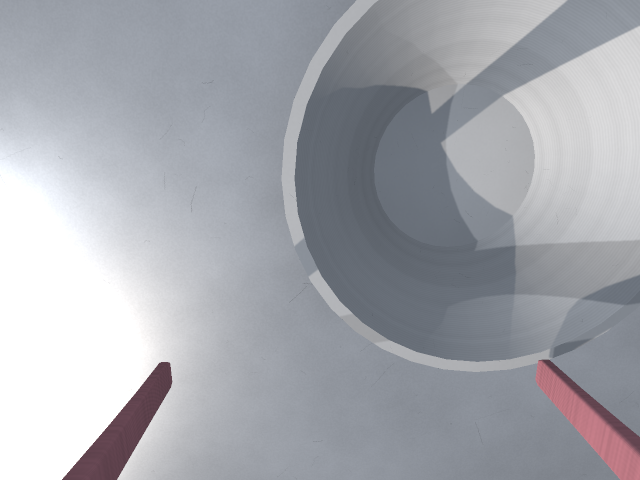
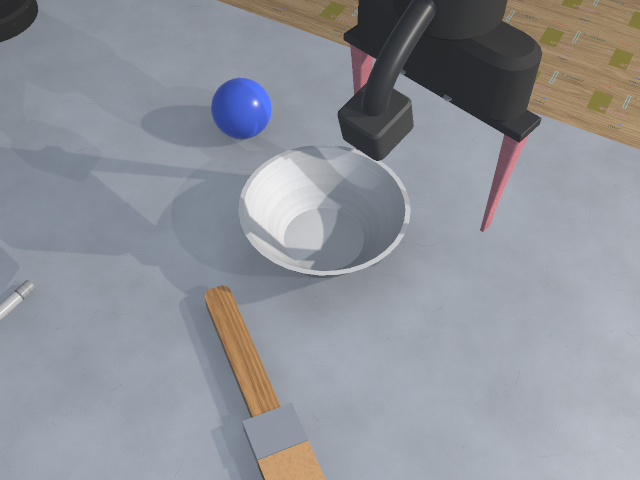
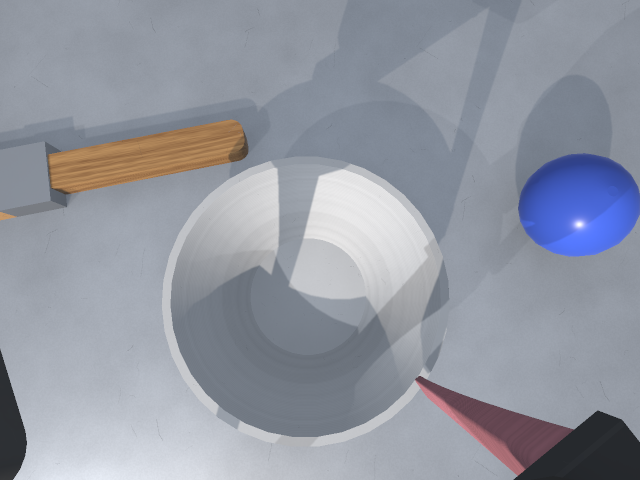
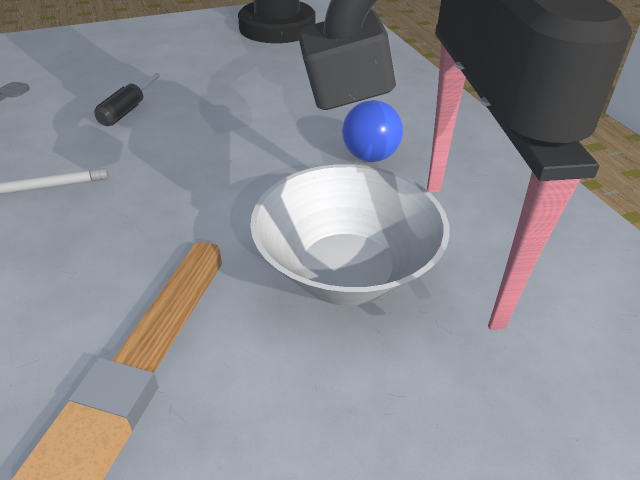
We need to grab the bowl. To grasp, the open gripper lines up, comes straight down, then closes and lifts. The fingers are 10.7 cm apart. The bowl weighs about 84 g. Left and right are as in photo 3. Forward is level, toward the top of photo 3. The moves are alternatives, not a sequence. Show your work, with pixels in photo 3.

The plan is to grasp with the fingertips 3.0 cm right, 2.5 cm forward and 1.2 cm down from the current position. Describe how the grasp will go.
Open fingertips: [272, 479] and [481, 319]
Their height above the table: 3.3 cm
Way in: clear.
The fingers overlap it by 0.7 cm from their tips.
They meet a corner or a slope.
That's too steep for friction to hold.
Answer: It slips out as the fingers close.

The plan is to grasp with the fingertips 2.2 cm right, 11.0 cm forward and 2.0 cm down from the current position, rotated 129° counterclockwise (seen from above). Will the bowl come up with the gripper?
Open fingertips: [245, 171] and [469, 229]
Their height above the table: 2.6 cm
Way in: clear.
The fingers overlap it by 1.5 cm from their tips.
They meet a corner or a slope.
That's too steep for friction to hold.
Answer: No.
